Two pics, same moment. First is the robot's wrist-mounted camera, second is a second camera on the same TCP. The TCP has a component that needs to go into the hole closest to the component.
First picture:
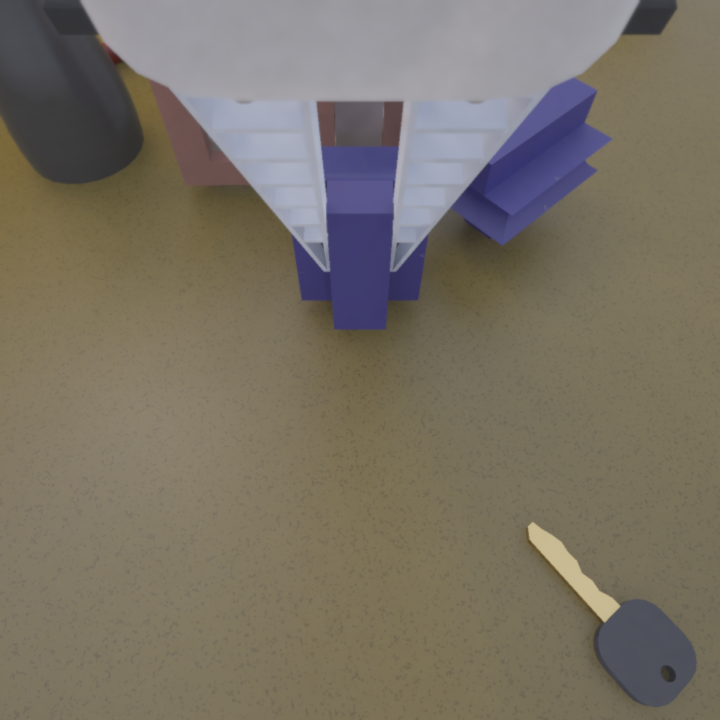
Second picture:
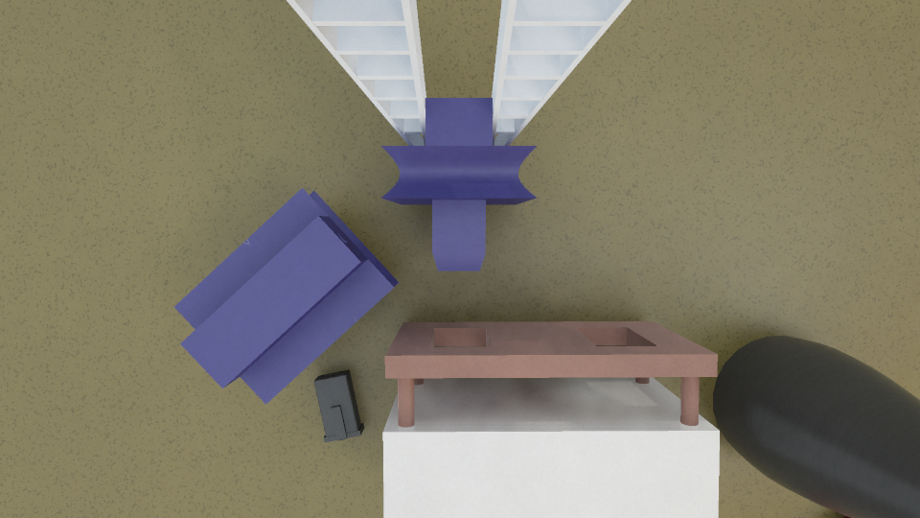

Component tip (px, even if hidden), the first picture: (360, 172)
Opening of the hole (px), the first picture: (358, 129)
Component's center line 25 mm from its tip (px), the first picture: (360, 222)
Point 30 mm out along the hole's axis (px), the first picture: (359, 183)
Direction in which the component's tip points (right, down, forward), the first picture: [0.00, -0.86, 0.51]
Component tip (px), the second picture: (459, 268)
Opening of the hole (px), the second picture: (460, 336)
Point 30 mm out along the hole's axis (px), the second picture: (459, 247)
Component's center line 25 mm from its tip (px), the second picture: (459, 193)
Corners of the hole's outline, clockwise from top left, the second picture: (434, 328), (485, 327), (490, 346), (429, 347)
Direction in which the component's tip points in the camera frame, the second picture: [0.00, 1.00, 0.05]
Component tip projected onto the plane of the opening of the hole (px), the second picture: (459, 336)
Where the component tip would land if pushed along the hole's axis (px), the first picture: (359, 131)

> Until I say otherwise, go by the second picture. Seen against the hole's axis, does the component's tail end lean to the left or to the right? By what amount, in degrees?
0°

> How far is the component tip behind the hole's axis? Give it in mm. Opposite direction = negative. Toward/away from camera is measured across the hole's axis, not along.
0.9

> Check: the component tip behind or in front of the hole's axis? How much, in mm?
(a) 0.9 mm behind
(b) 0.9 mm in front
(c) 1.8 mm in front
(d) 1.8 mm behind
a

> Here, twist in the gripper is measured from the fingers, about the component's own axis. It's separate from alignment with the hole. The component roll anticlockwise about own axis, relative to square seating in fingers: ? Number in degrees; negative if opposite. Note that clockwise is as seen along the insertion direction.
0

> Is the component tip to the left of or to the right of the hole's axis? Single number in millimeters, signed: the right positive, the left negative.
-0.3

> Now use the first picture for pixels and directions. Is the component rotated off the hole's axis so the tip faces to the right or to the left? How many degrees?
0°
